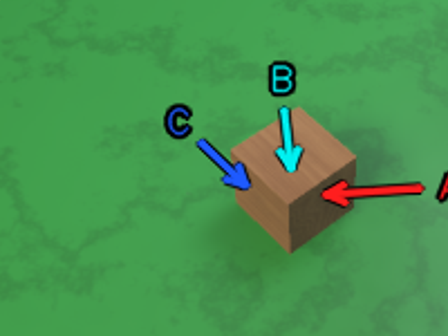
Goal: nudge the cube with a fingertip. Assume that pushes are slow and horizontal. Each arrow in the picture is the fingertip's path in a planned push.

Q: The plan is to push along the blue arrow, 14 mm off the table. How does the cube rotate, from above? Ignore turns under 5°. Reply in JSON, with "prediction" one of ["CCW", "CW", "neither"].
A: {"prediction": "CCW"}
